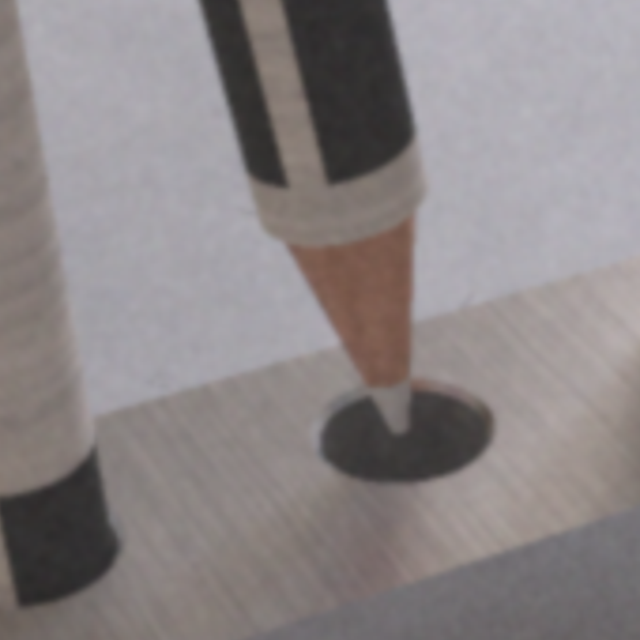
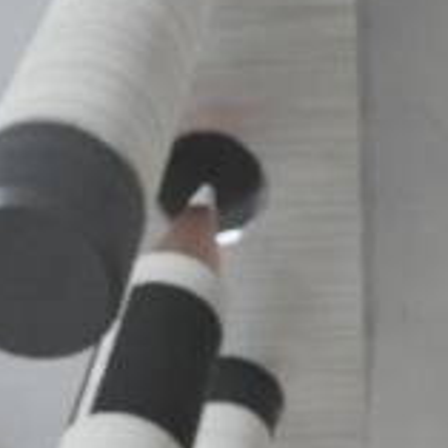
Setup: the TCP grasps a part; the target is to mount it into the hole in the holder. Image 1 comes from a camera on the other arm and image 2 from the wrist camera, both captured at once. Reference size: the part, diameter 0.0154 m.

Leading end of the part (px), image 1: (400, 428)
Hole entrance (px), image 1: (403, 429)
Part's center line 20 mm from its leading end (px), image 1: (354, 244)
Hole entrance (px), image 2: (207, 187)
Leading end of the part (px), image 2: (207, 190)
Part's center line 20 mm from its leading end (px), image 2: (180, 279)
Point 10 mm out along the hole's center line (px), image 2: (198, 223)
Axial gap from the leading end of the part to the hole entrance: 0.3 mm
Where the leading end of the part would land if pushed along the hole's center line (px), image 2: (207, 189)
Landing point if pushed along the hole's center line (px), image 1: (400, 430)
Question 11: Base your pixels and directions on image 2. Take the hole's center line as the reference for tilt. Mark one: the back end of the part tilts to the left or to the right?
left
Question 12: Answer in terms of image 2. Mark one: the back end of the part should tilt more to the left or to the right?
right
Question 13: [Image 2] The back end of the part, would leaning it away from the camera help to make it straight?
No
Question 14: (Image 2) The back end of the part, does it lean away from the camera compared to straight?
Yes
